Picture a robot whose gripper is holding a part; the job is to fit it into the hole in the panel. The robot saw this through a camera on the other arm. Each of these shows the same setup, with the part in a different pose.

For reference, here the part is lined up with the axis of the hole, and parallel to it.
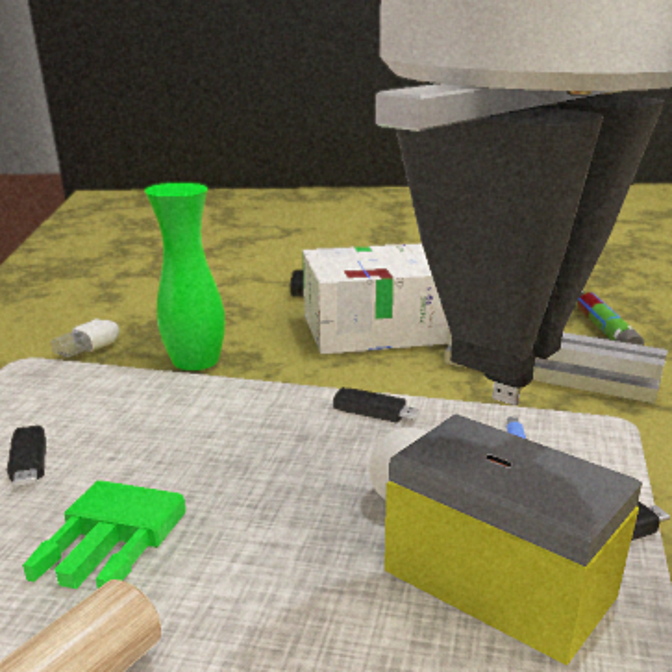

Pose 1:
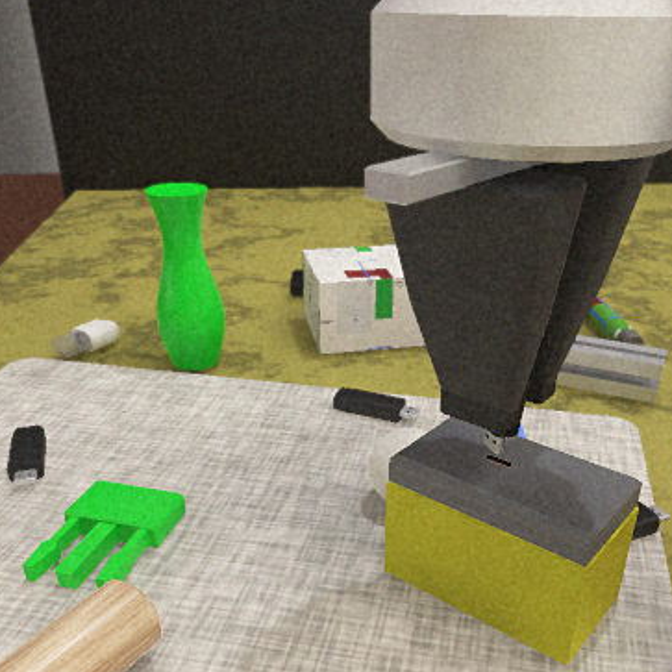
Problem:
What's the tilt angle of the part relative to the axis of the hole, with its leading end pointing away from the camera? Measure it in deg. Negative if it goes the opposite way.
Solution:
-2

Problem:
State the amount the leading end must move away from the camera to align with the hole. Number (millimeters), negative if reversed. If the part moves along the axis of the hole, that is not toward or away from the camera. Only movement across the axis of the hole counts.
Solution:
6.0
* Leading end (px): (492, 448)
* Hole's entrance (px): (498, 460)
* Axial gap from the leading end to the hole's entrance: 7.8 mm

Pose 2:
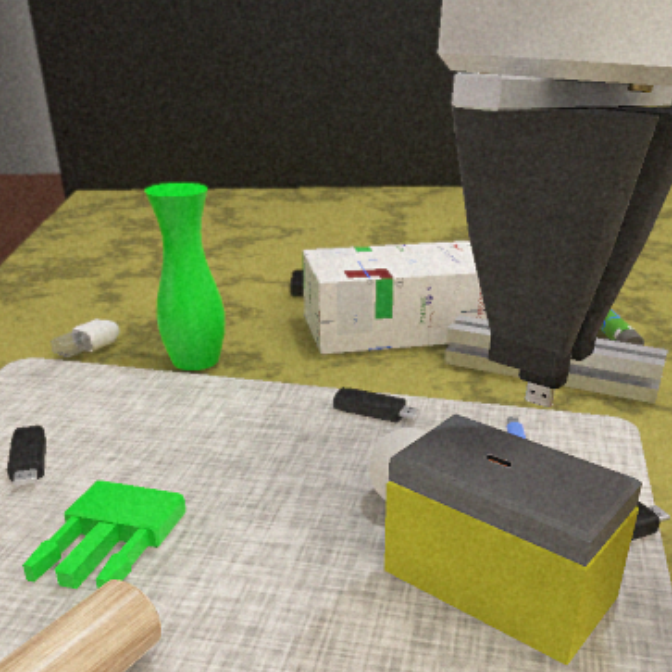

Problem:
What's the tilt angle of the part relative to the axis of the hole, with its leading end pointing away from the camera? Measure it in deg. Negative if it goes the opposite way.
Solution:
-4

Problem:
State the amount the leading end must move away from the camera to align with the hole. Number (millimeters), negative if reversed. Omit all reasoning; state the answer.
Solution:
-3.0
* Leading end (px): (538, 403)
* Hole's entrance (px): (498, 460)
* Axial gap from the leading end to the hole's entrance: 19.3 mm

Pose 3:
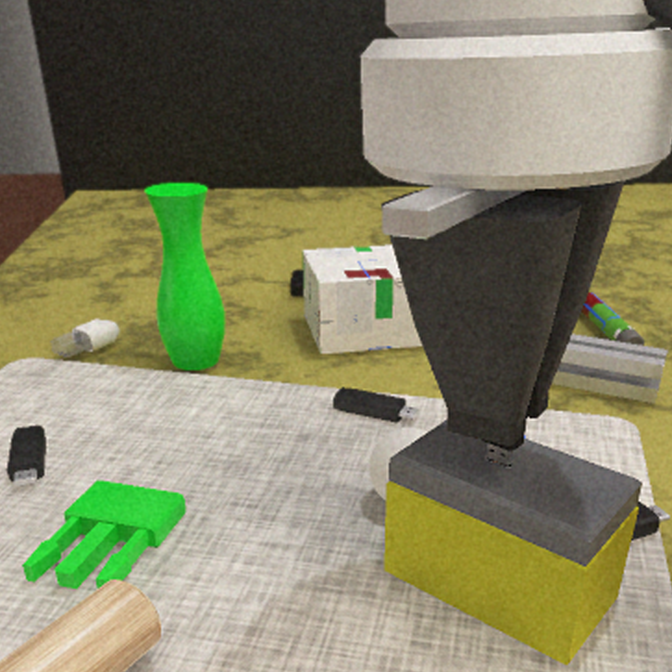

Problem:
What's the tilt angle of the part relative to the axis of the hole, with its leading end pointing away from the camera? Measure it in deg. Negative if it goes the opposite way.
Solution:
0

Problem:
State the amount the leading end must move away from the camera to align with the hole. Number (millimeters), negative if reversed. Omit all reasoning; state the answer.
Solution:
-0.1
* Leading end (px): (498, 460)
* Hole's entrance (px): (498, 460)
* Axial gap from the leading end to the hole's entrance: 0.2 mm

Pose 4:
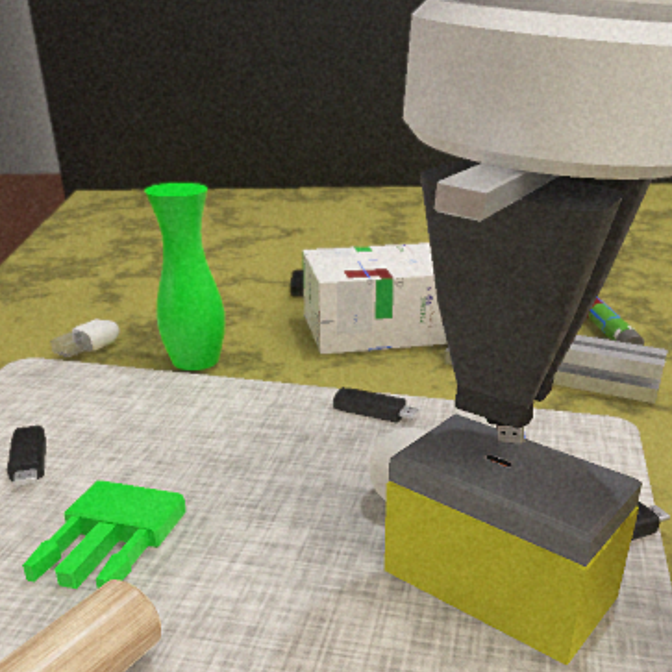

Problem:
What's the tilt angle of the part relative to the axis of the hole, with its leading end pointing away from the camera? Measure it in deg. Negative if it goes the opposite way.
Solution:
-3

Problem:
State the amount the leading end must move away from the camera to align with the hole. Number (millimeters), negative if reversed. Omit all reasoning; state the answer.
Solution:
-2.8
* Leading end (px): (510, 441)
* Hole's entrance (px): (498, 460)
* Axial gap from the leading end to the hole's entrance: 5.6 mm

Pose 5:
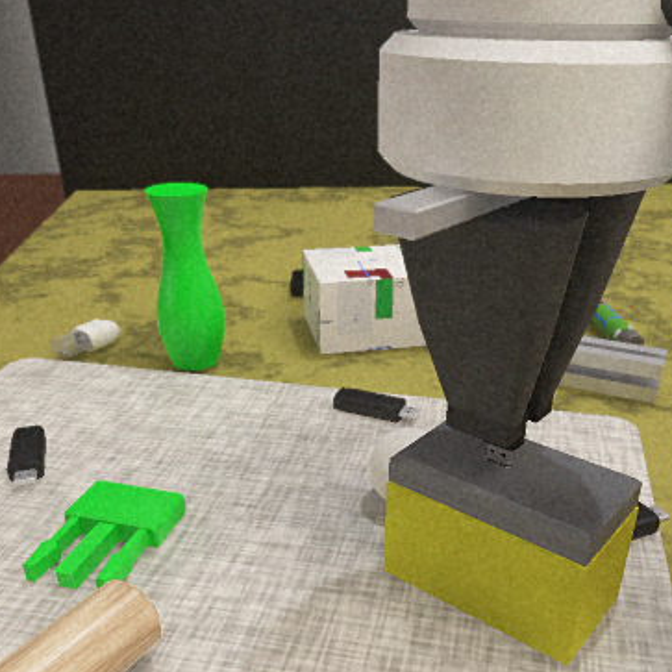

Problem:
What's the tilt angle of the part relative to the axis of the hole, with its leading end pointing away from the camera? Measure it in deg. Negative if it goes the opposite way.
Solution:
0

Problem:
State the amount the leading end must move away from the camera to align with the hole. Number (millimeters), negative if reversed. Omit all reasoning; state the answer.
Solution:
0.0
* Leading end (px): (498, 460)
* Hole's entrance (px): (498, 460)
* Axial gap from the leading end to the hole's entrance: 0.2 mm

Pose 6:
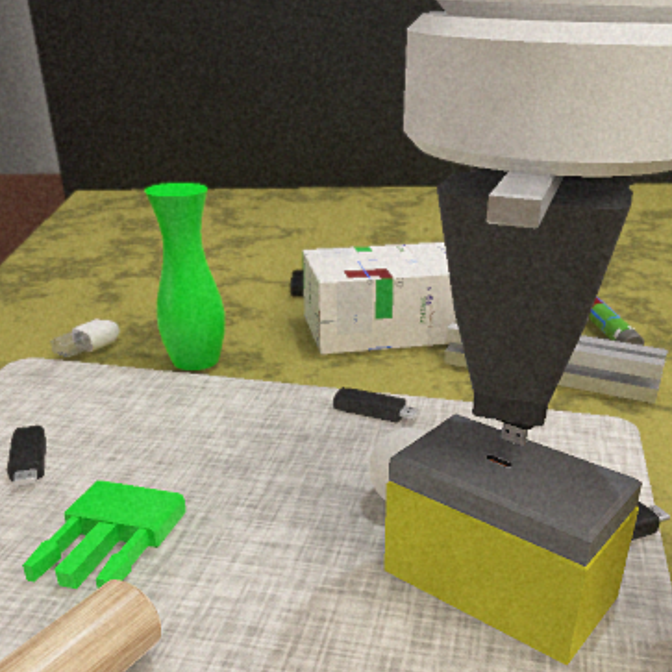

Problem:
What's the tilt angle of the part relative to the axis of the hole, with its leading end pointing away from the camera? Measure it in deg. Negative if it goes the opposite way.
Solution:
-3

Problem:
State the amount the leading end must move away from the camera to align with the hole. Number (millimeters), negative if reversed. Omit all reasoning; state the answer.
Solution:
-6.9
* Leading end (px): (513, 441)
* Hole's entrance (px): (498, 460)
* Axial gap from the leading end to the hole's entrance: 3.5 mm

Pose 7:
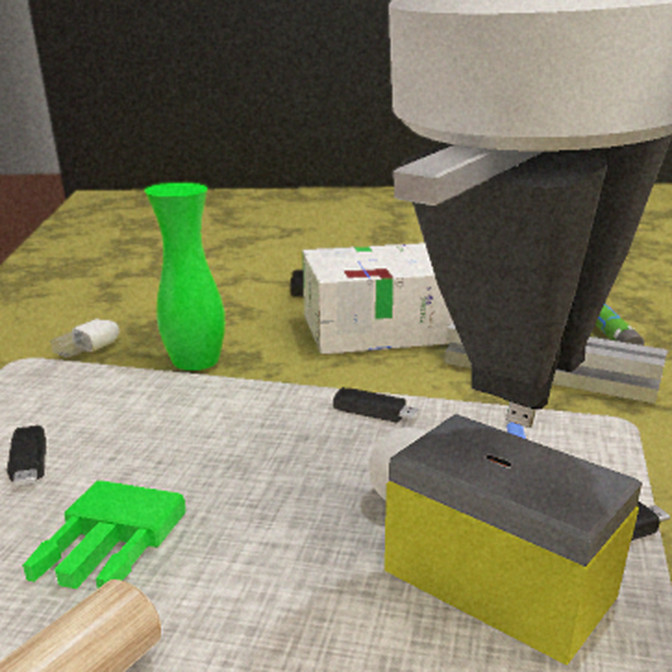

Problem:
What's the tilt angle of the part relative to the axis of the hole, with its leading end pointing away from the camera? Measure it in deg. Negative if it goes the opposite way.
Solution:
-8

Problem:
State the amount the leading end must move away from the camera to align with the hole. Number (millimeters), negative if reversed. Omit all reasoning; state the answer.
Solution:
-3.3
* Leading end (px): (518, 423)
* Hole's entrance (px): (498, 460)
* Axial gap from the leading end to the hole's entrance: 11.7 mm
